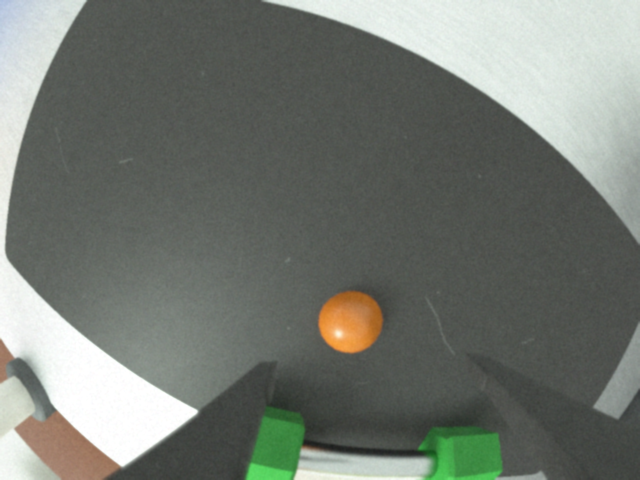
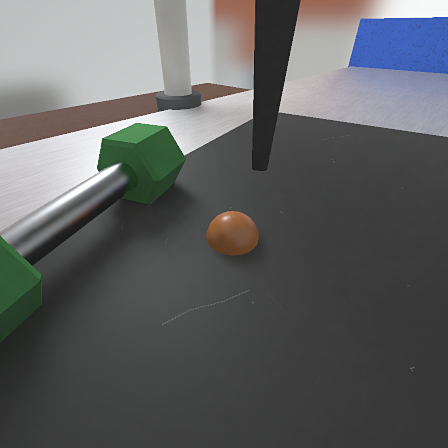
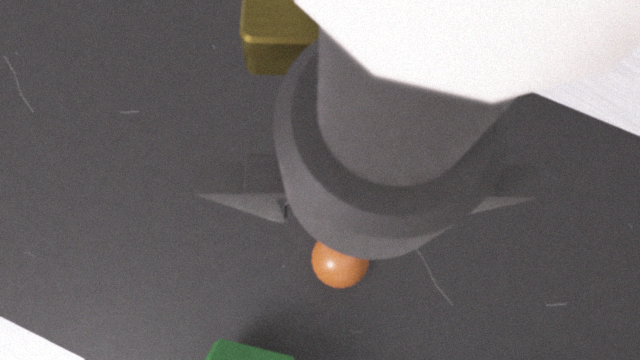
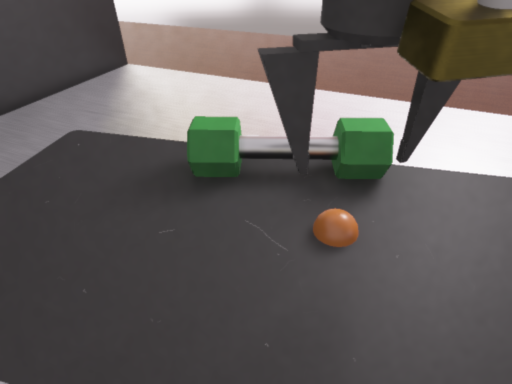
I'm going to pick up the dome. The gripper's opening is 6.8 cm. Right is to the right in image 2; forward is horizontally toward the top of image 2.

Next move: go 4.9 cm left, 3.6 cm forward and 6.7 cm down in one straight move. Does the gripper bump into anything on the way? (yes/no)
no
